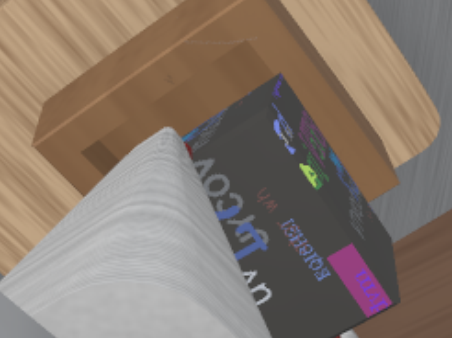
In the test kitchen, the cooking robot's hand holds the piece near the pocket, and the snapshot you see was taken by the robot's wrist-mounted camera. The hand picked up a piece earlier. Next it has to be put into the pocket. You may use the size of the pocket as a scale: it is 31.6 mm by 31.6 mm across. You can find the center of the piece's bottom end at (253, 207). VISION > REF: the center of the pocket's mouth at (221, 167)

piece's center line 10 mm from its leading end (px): (246, 233)
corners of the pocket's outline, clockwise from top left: (80, 152), (246, 39), (356, 180), (201, 272)
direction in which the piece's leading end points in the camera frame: [0.17, -0.26, 0.95]
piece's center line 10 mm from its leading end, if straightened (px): (259, 250)
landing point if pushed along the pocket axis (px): (249, 178)

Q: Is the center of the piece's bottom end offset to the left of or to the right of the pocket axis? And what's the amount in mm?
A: 4.2 mm right

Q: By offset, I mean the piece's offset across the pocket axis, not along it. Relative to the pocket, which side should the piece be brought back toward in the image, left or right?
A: Left

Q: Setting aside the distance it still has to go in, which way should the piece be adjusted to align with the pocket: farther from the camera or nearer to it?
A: Nearer

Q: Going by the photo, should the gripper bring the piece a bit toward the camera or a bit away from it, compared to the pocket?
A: A bit toward the camera, 2.8 mm.

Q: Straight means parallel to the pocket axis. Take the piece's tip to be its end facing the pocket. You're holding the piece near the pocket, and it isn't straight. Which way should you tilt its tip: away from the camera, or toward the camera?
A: toward

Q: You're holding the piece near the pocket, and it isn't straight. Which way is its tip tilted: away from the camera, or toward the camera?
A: away
